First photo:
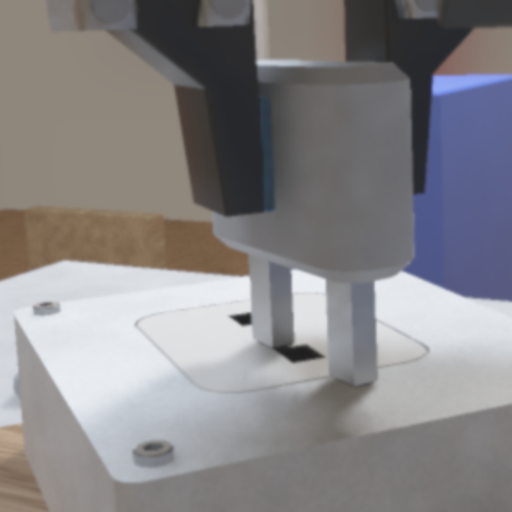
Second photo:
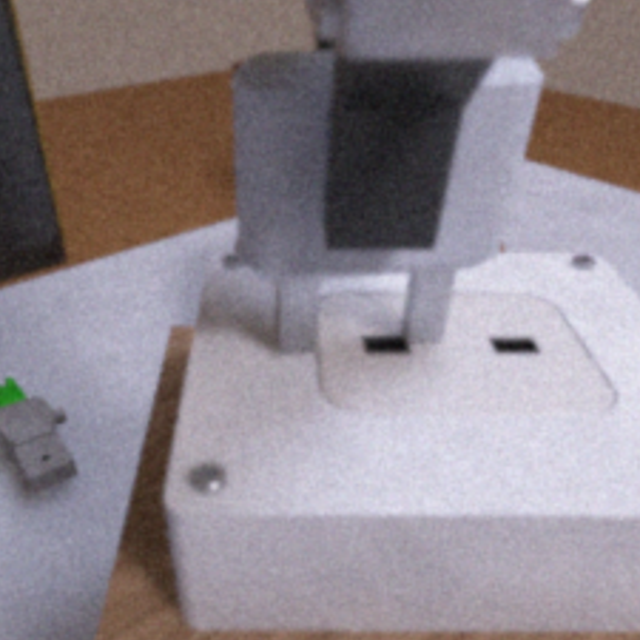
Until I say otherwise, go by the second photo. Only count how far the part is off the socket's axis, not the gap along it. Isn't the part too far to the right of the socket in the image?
No

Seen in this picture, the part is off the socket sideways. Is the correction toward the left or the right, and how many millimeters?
Toward the right, 15.2 mm

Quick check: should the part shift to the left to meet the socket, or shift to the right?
It should shift to the right.

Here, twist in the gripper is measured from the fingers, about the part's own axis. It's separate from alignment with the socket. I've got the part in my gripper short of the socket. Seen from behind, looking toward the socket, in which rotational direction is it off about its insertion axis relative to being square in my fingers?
Counter-clockwise

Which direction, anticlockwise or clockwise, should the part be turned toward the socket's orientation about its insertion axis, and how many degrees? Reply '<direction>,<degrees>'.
clockwise,9

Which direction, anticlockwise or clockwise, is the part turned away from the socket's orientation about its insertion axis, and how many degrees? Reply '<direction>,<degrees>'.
anticlockwise,9
